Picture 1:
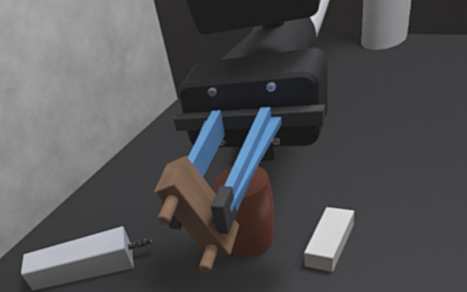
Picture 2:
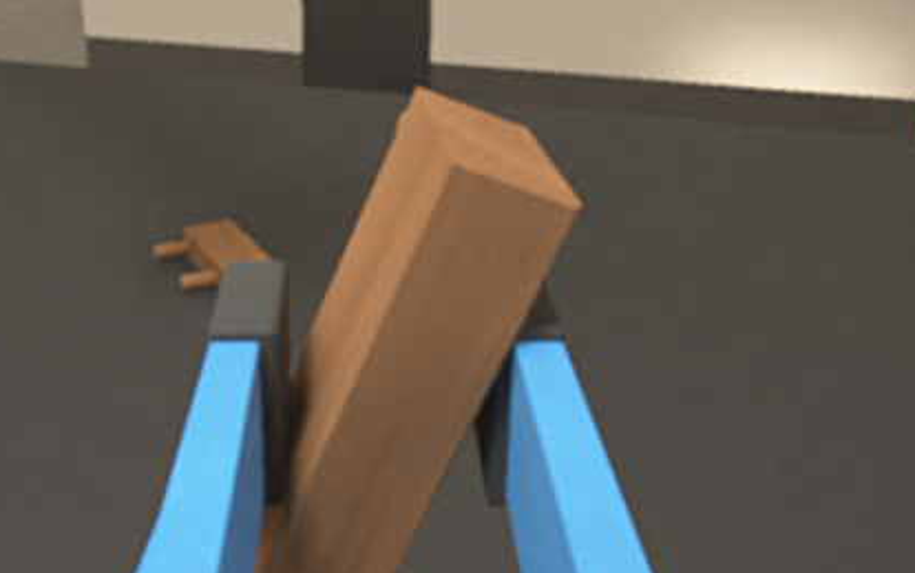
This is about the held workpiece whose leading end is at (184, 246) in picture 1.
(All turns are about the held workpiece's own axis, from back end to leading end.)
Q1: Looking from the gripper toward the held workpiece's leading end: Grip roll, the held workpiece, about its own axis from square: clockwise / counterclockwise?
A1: clockwise
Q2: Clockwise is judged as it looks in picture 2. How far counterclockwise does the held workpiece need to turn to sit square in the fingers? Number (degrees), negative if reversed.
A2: 22
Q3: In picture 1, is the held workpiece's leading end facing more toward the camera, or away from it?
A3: toward
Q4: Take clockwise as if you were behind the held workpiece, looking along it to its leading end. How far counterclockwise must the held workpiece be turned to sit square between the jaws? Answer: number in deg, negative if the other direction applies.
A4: 22
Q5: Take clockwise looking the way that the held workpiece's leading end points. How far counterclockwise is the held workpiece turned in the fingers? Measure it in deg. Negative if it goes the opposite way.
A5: -22
